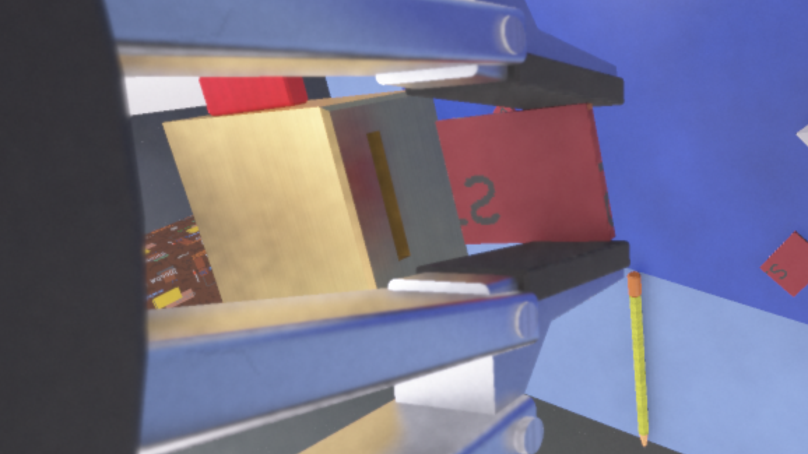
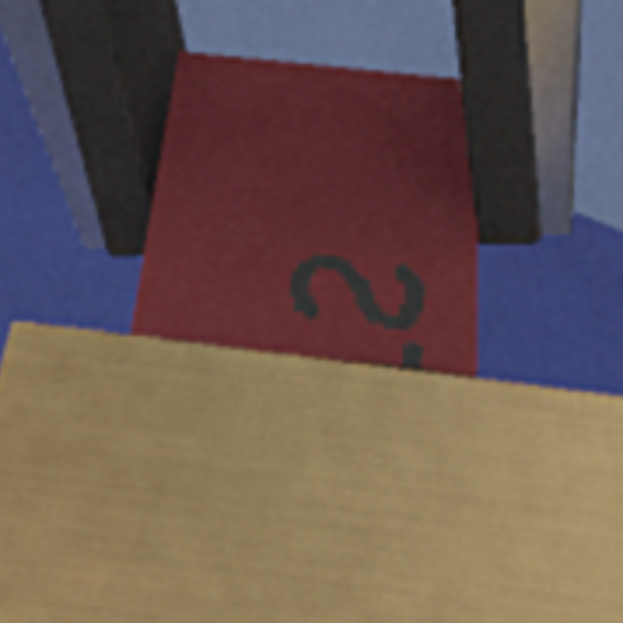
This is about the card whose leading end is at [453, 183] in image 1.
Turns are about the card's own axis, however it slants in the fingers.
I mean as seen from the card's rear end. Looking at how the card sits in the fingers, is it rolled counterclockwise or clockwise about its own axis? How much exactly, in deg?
Counterclockwise, 13°

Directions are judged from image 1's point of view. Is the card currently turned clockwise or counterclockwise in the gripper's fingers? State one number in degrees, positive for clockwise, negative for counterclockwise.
-13

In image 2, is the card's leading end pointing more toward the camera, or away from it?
Toward
